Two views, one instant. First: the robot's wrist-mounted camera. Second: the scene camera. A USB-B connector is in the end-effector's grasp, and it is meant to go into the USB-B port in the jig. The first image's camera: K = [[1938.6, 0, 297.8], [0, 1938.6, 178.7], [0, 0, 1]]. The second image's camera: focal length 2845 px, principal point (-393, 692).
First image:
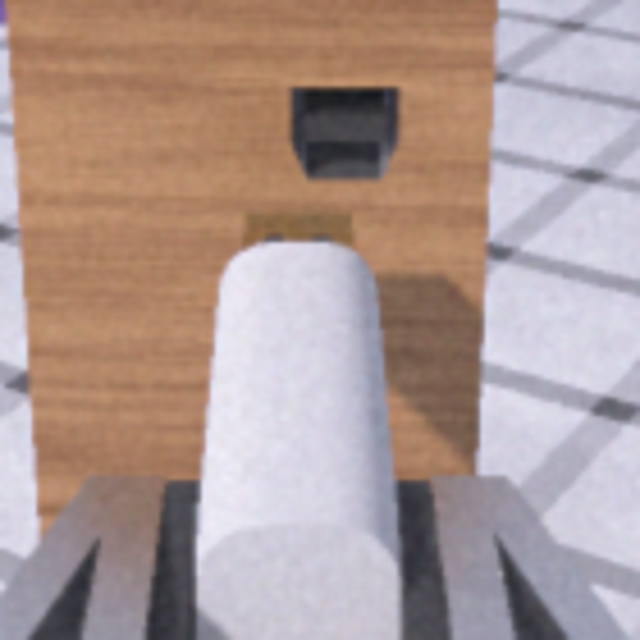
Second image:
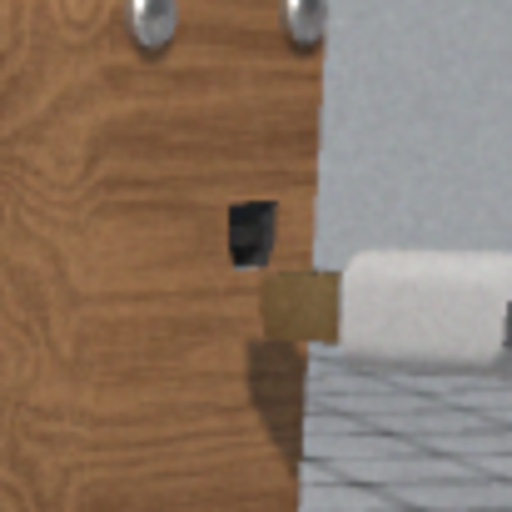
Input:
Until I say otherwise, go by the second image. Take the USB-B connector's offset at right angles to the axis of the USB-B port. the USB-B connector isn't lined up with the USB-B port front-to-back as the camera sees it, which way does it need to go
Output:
back, away from the camera
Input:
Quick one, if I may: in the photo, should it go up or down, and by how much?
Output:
Up, 7.4 mm
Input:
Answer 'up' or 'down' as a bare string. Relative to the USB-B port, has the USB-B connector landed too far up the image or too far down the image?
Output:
down
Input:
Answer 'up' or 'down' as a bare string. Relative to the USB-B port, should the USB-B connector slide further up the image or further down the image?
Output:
up
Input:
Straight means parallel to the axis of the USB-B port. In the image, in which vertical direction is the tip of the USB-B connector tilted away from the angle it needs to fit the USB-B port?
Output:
Down
